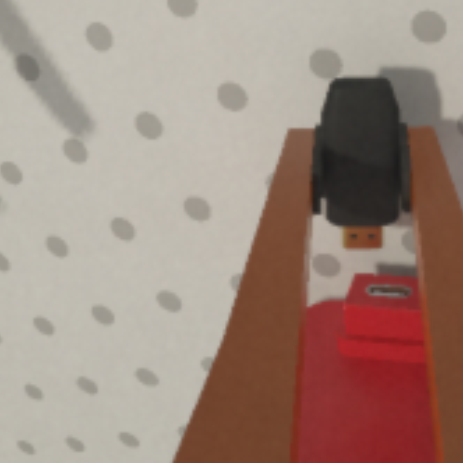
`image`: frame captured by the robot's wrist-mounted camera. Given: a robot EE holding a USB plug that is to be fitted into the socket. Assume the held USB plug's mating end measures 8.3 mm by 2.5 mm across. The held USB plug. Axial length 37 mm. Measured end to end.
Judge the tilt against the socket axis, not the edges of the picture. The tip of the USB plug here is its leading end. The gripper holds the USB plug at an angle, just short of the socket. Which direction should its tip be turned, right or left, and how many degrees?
Right, 3 degrees
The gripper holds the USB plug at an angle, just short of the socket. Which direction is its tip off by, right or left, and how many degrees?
Left, 3 degrees
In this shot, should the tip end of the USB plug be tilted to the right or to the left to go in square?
It should be tilted to the right.
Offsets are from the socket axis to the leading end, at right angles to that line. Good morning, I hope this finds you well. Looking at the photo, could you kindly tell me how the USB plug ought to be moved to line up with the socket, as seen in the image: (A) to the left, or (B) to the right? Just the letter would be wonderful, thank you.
B
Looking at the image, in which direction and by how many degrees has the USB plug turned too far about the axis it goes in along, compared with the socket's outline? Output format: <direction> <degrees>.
counterclockwise 13
